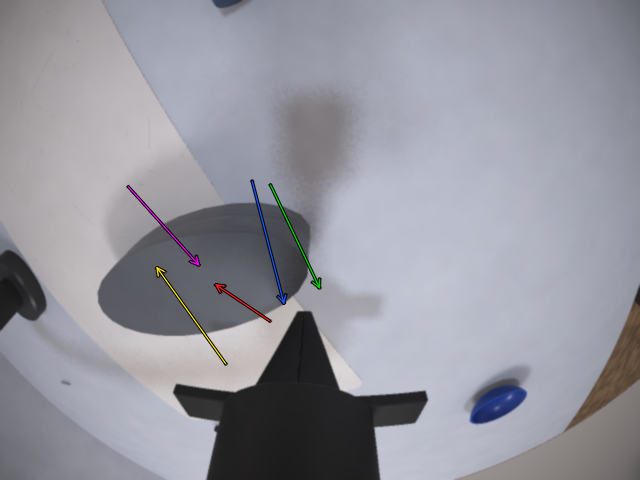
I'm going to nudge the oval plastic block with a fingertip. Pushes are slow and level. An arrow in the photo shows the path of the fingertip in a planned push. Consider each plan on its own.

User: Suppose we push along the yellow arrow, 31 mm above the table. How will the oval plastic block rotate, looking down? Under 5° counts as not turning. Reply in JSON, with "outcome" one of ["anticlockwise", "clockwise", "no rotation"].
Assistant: {"outcome": "clockwise"}

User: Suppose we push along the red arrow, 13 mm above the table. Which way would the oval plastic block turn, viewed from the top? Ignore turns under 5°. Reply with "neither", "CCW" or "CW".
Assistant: neither
